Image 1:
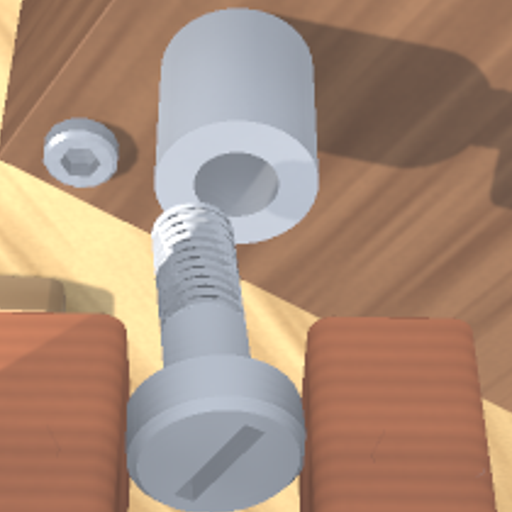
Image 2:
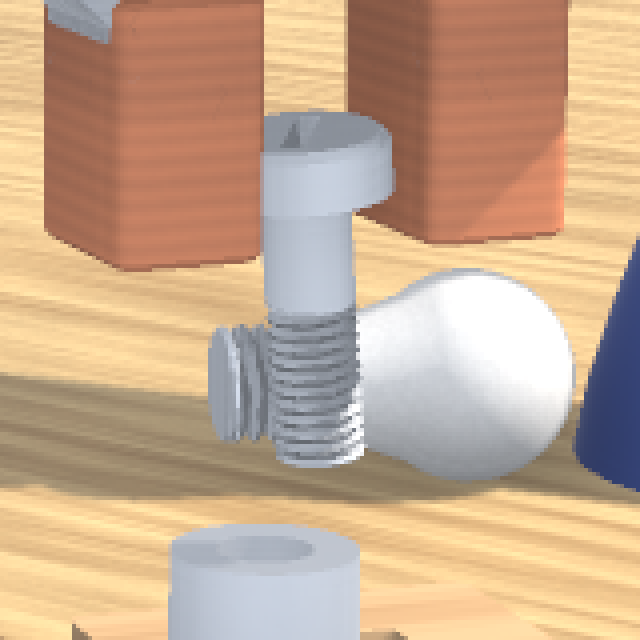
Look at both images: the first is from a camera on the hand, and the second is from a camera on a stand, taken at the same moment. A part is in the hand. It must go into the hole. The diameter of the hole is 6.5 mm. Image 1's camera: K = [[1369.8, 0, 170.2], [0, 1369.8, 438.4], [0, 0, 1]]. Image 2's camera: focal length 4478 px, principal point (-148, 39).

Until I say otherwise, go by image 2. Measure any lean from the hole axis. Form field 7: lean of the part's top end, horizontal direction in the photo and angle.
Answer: Left, 4°
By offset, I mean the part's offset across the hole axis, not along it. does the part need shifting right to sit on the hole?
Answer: no
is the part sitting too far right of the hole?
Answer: yes
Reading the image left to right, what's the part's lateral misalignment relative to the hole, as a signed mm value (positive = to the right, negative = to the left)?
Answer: +3.5 mm
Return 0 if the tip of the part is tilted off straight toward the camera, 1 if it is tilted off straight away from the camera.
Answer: 1
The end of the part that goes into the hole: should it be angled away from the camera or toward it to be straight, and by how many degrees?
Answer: Toward the camera, 5°
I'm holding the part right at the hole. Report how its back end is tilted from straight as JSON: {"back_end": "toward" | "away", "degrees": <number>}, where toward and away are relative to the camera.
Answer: {"back_end": "toward", "degrees": 5}
